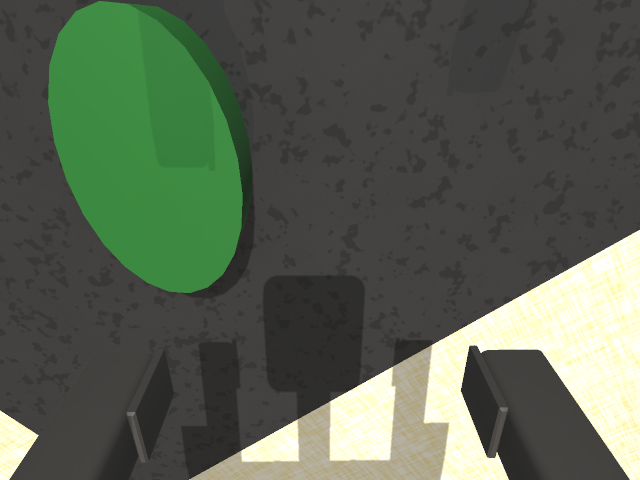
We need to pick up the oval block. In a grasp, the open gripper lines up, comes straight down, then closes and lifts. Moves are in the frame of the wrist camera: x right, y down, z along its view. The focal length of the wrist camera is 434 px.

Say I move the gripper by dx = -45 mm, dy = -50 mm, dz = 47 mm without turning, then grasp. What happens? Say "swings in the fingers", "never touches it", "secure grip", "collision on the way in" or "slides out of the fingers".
secure grip

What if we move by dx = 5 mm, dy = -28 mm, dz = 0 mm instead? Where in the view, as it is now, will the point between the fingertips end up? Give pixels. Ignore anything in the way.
(339, 242)
